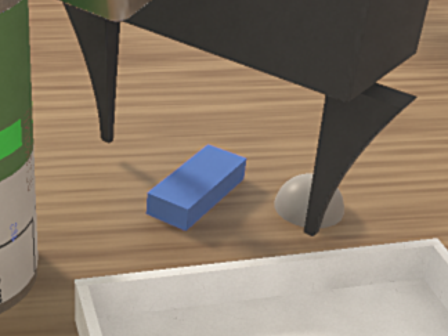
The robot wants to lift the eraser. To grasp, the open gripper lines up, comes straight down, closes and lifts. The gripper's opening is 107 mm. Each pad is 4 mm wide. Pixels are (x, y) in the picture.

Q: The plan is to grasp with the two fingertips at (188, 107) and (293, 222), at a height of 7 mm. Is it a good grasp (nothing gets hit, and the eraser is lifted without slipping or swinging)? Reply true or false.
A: false
